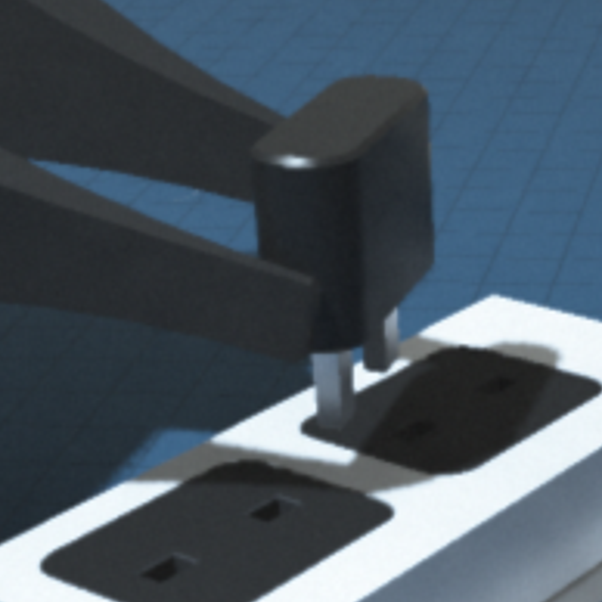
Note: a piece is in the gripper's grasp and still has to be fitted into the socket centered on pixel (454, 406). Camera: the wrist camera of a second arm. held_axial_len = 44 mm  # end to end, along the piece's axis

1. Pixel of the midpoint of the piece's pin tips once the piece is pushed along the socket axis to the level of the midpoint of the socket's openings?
(366, 451)

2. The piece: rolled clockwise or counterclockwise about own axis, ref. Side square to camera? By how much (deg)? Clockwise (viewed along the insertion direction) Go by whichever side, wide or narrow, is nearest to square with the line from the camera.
Clockwise, 20 degrees

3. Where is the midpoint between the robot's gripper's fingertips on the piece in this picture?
(366, 265)

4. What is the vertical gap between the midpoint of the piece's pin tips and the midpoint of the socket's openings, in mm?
10.1 mm

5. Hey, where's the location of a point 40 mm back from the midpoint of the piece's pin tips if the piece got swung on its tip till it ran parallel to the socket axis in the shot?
(333, 141)

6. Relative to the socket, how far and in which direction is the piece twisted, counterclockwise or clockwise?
It's twisted 23° counterclockwise.

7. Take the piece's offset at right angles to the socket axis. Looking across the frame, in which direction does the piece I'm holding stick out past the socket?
To the left.

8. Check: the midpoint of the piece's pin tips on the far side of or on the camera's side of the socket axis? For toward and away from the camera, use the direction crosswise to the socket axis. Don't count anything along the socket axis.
Camera's side

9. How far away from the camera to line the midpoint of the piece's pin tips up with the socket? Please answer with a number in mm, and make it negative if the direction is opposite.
+15.0
